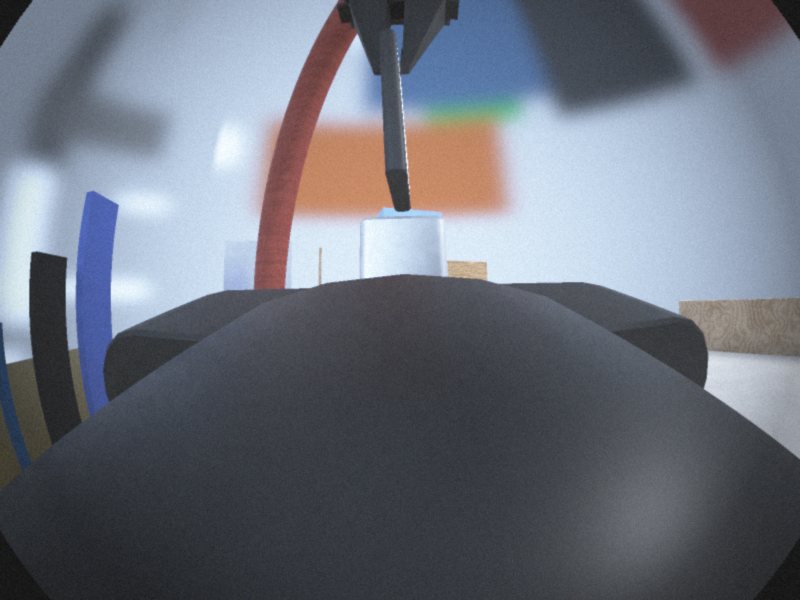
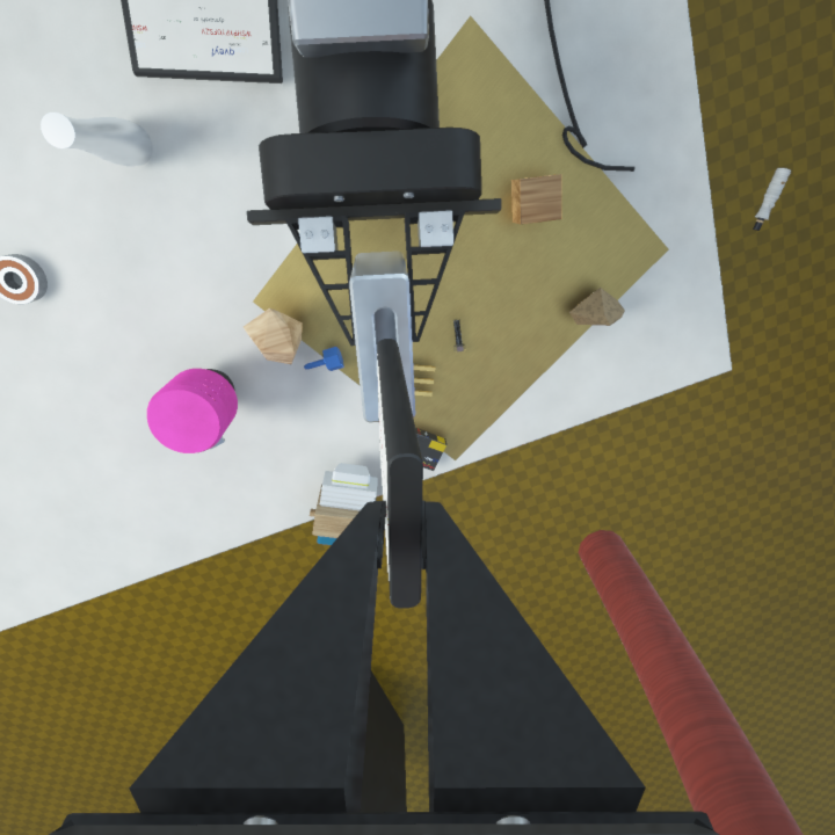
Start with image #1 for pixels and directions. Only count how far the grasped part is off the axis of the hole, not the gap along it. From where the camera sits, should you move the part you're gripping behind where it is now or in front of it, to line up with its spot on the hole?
In front
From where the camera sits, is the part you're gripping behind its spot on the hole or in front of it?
Behind
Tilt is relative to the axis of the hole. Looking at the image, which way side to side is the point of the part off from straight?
Right
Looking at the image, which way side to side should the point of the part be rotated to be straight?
Left
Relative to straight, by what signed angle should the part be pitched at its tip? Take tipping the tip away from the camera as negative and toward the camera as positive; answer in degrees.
+2°
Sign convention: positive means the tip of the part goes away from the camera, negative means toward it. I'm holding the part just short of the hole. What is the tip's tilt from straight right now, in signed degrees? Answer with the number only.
2
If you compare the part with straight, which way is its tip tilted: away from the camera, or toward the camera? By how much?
Away from the camera, 2 degrees
